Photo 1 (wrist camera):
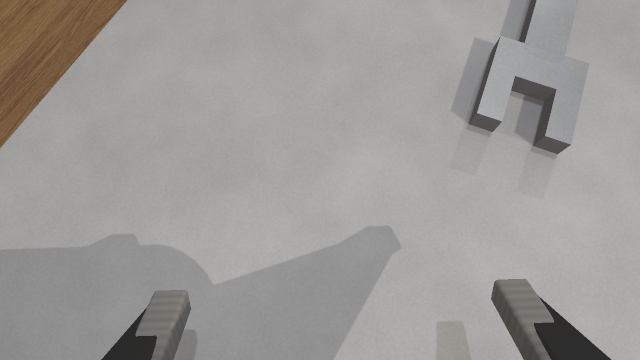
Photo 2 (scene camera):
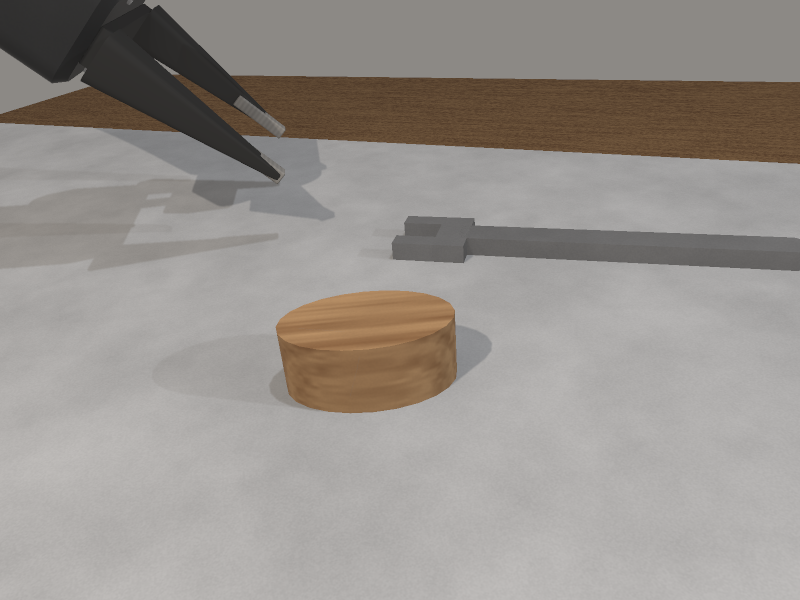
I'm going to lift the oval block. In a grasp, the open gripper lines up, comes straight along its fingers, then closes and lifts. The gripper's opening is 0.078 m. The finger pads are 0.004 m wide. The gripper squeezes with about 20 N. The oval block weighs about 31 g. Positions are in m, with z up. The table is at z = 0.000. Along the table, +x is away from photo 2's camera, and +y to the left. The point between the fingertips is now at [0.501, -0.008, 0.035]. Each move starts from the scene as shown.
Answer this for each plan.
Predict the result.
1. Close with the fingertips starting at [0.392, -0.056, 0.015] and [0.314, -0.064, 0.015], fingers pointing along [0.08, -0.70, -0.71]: A finger hits the oval block on the way in.
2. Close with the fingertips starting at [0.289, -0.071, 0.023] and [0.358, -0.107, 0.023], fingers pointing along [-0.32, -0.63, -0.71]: It slips out of the fingers as they lift.
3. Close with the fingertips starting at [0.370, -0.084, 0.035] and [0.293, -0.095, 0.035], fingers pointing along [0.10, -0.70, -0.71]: The fingers miss it, and close on air.
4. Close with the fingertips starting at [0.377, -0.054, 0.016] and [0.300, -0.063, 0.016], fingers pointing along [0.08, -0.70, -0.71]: It's held firmly, and lifts cleanly.
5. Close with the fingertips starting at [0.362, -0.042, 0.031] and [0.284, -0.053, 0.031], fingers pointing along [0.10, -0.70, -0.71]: The fingers miss it, and close on air.
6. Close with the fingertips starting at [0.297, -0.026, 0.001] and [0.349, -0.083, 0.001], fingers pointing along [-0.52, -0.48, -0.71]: A finger hits the table on the way in.
